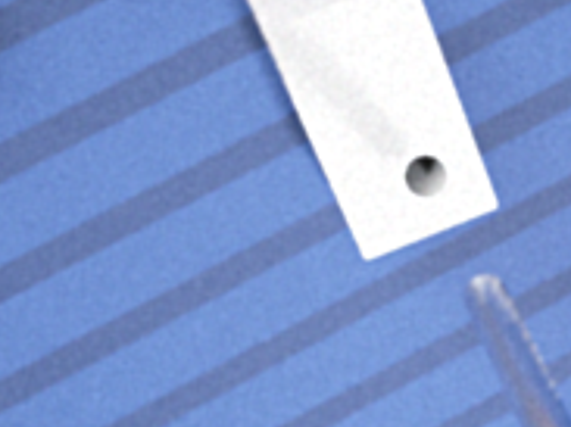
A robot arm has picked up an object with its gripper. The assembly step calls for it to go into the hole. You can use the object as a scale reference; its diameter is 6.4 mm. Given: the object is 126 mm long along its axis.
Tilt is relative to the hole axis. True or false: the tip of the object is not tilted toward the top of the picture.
False
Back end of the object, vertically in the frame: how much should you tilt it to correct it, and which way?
11°, up
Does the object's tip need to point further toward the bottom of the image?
Yes
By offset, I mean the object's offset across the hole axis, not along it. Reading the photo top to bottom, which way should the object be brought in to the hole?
Toward the top
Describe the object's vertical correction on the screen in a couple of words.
Move it up
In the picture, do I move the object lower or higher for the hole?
Move it higher in the picture.
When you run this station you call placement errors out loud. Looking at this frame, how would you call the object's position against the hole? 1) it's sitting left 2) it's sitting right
2
